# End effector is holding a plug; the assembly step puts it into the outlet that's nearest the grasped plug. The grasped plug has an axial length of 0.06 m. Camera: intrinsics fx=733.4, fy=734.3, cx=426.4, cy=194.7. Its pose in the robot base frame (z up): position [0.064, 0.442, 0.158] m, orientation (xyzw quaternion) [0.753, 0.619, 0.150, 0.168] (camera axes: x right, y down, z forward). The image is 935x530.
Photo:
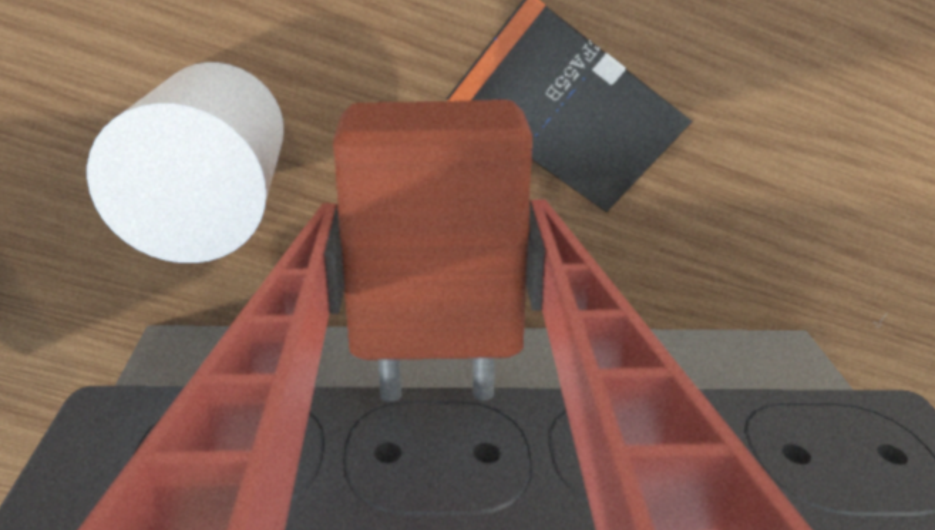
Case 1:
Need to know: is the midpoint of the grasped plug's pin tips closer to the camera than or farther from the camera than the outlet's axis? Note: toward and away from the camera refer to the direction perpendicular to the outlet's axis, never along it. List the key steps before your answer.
Tip at [437, 395], outlet at [437, 452]
Gap along the axis ≈ 2.8 mm
Pushed straight in, it lands at [436, 406]
Its miss has a component of 46.7 px farther from the camera
Scale that way ≈ 3.62 px/mm
Offset = 46.7 / 3.62 = 12.9 mm
So: farther
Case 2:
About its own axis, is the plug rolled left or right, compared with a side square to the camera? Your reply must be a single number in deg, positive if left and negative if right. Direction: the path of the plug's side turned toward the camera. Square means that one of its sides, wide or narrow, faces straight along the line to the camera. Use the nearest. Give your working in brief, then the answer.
Across its tip, its midline runs from [380, 396] to [493, 394]
Square to the camera, that would run from [380, 396] to [493, 394]
So it's rolled about 0°
So: 0
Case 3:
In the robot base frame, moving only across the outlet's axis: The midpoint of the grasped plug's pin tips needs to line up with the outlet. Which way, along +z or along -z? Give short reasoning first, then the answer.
Move right ≈ 0.5 mm, along [0.21, 0.98, 0.06]
Move farther from the camera ≈ -12.9 mm, along [0.01, 0.06, -1.00]
z: 0.5 × 0.06 + -12.9 × -1.0 = 12.9 mm
So: +z
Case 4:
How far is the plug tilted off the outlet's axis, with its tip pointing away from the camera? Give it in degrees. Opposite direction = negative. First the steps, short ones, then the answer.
If it were straight, the plug would be seen about 49° from end-on
It's seen about 50° from end-on
Its rear end leans 50 - 49 = 1° farther from the camera, so its tip points closer to the camera
So: -1
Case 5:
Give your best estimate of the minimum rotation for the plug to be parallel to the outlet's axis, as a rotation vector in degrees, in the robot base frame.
[0, 1, -2]
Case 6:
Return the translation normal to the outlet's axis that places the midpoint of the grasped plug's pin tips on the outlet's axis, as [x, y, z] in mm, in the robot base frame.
[-0.1, -0.3, 12.9]
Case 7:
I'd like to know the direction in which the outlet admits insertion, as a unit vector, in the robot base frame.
[0.98, -0.21, 0.00]
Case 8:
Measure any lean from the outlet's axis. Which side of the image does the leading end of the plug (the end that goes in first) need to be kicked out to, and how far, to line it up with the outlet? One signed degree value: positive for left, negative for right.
2°
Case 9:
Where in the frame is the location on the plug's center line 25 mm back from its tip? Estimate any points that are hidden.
[435, 291]
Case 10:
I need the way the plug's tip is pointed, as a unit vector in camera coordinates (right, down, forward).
[0.02, 0.91, 0.42]
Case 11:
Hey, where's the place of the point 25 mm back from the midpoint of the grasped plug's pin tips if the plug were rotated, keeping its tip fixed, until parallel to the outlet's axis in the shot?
[440, 293]
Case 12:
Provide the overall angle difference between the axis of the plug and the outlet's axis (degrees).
3
